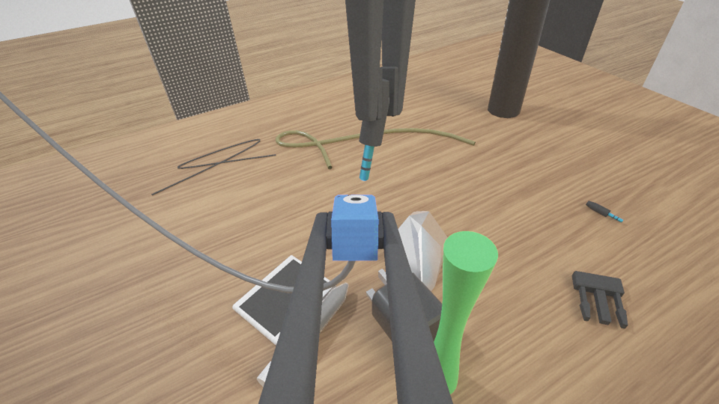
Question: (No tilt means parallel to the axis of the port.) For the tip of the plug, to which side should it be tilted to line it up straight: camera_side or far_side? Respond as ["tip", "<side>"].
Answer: ["tip", "camera_side"]
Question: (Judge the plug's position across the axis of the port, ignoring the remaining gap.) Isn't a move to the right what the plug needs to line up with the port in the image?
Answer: No
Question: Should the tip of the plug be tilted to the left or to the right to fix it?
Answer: The tip should be tilted to the right.
